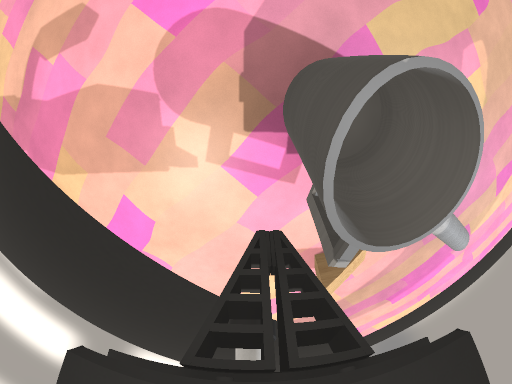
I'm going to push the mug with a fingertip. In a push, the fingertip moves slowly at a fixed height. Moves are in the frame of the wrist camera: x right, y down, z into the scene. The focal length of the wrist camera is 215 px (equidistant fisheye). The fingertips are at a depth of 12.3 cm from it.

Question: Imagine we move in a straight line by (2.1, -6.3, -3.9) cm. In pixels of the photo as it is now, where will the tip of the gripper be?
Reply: (322, 104)

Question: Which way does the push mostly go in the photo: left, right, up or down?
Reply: up

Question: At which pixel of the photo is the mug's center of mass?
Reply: (357, 136)

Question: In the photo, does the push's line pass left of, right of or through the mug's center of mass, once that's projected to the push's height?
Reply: Left of it

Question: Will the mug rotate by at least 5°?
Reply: Yes

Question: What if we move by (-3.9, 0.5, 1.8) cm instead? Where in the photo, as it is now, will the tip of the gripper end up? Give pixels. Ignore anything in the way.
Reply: (208, 237)

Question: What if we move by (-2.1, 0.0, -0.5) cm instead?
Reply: (232, 237)

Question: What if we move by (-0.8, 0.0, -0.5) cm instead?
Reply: (255, 237)
